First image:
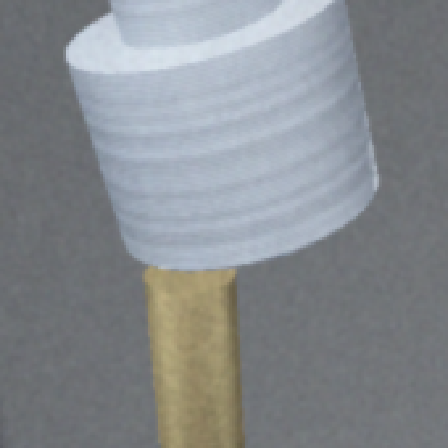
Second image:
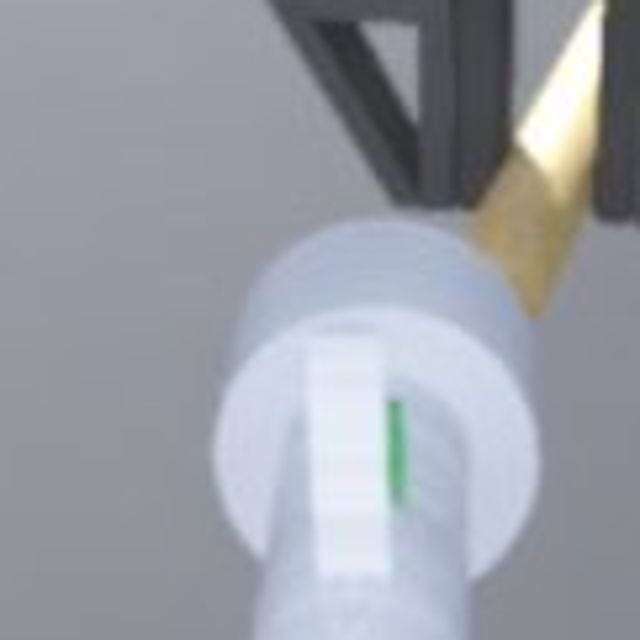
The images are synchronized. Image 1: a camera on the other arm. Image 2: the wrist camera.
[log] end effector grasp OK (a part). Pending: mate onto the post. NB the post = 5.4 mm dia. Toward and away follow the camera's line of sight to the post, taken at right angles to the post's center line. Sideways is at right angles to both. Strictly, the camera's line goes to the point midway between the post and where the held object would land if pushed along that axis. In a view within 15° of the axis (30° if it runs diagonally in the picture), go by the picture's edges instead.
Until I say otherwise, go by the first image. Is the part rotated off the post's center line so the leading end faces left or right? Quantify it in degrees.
right, 11.1°
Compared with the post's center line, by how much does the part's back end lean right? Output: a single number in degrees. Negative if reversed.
-11.1
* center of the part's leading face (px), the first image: (250, 211)
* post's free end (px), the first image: (189, 273)
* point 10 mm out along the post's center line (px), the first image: (176, 100)
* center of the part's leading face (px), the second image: (385, 365)
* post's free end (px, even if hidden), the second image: (472, 329)
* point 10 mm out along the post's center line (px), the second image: (428, 412)
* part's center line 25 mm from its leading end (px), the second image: (363, 607)
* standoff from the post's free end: 3.3 mm
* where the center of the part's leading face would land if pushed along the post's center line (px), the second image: (400, 339)
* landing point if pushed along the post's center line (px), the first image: (253, 265)
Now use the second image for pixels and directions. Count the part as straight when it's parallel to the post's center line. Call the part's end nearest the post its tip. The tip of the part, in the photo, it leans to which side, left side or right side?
left
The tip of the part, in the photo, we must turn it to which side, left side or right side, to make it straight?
right
